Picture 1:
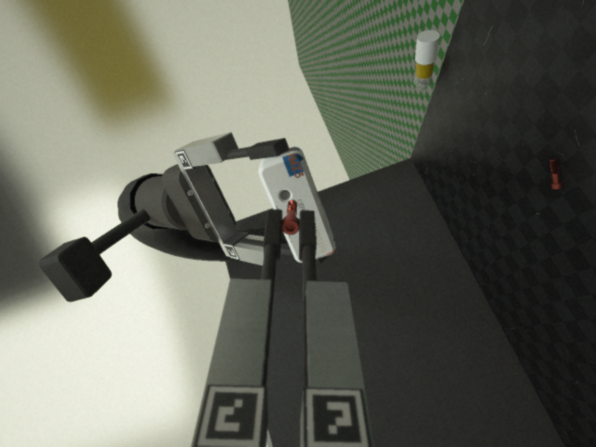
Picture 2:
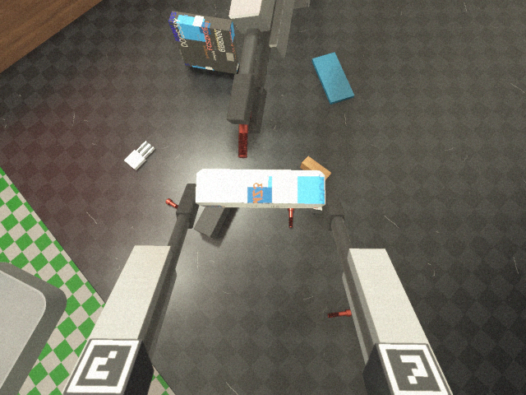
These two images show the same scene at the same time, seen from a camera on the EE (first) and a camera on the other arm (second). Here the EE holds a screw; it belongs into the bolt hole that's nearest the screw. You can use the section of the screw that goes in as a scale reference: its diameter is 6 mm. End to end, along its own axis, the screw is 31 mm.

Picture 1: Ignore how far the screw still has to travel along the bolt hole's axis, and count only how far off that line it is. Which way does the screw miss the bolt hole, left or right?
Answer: right

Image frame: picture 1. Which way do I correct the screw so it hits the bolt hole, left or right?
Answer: left

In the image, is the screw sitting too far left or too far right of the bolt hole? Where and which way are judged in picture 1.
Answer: Right

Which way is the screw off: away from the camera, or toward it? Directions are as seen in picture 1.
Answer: away
